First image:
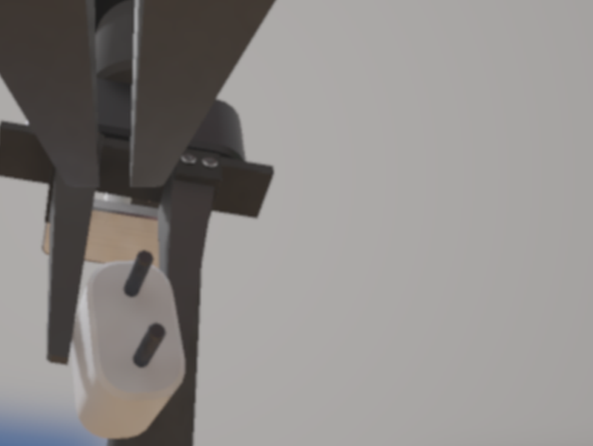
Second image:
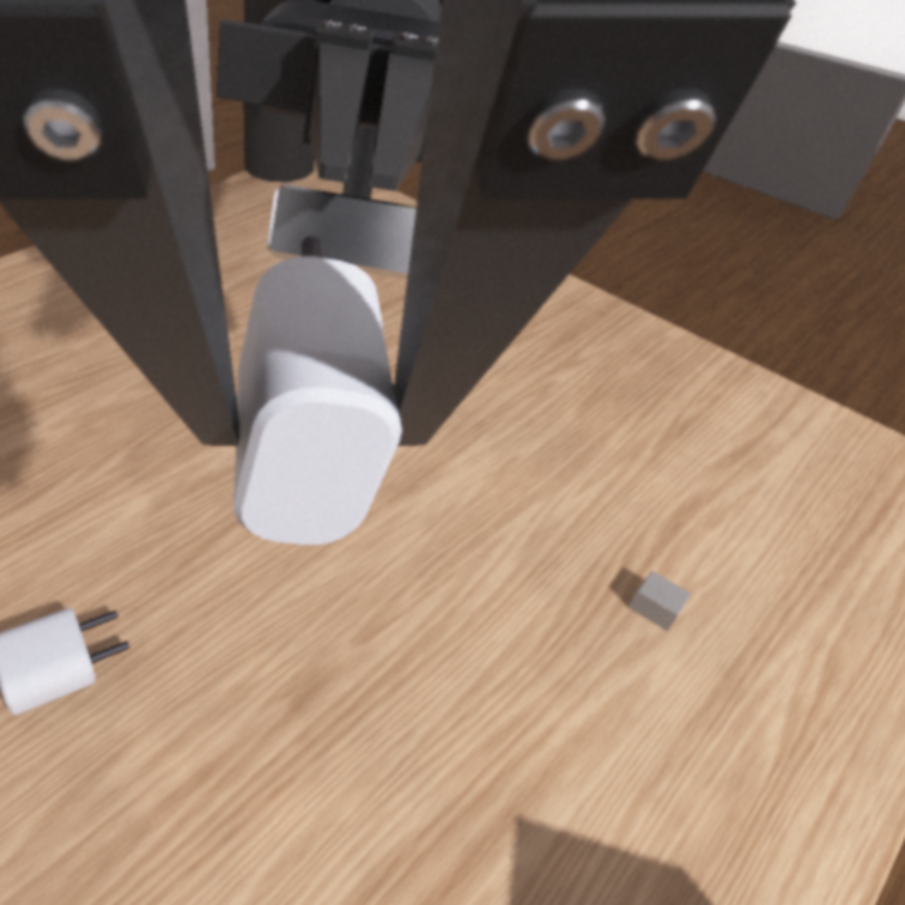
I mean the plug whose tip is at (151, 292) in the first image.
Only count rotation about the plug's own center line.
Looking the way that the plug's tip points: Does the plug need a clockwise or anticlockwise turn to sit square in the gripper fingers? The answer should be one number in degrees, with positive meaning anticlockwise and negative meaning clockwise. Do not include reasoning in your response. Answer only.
+13
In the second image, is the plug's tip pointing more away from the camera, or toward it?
away
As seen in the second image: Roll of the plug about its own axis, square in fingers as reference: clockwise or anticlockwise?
clockwise
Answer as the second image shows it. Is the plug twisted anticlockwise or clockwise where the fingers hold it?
clockwise
